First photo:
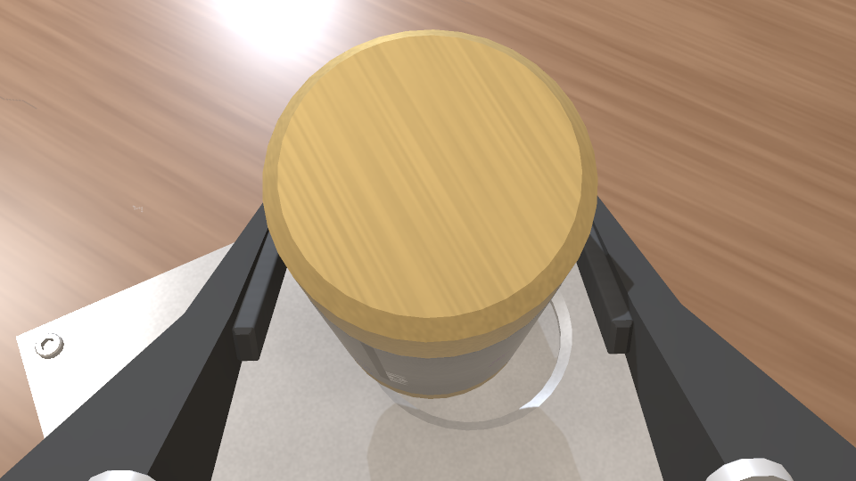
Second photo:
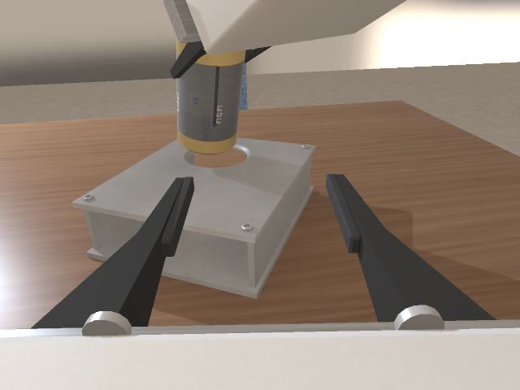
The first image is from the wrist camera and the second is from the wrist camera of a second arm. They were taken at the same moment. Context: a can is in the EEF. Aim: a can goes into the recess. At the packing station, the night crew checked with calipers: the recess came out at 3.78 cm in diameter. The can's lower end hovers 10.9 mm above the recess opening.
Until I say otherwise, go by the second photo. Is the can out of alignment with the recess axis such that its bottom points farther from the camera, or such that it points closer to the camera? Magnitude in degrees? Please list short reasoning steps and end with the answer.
If it were straight, the can would be seen about 71° from end-on
It's seen about 59° from end-on
Its top leans 71 - 59 = 12° closer to the camera, so its bottom points farther from the camera
=> 12 deg farther
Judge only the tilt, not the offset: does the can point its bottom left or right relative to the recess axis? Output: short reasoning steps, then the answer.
Bottom at (207,140)
30 mm back along its center line: (209,93)
If it were straight, that would be at (202,90)
The difference has a component of 6.5 px right
At about 1.8 px/mm, that's 6.5 / 1.8 = 3.6 mm
Its top leans asin(3.6 / 30) = 7° that way, so its bottom points left
=> left
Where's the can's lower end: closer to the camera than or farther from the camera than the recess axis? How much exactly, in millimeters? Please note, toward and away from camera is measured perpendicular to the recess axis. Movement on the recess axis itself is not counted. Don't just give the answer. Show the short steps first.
The second photo: bottom at (207,140), recess at (217,154)
The first photo: bottom at (432,304), recess at (466,326)
Let g be the gap along the axis, d the offset away from the second photo's camera, and s the offset to the right in the second photo
s ≈ -5.6 mm
In the second photo it looks 8.7 mm out along the axis: 0.93 g + 0.36 d = 8.7
In the first photo it looks 3.3 mm out along the axis: 0.42 g + 0.82 d - 0.39 s = 3.3
Solving: g = 11.0 mm, d = -4.3 mm
=> 4.3 mm closer
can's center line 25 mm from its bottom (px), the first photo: (431,269)
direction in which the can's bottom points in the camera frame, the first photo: [0.01, 0.29, 0.96]
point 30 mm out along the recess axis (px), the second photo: (213,106)
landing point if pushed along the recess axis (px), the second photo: (208,157)
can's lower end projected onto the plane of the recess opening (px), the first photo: (431,328)
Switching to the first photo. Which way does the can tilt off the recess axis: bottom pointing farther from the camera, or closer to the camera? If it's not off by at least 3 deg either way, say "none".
farther
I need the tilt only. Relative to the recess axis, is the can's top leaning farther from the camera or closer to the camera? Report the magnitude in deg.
14 deg closer
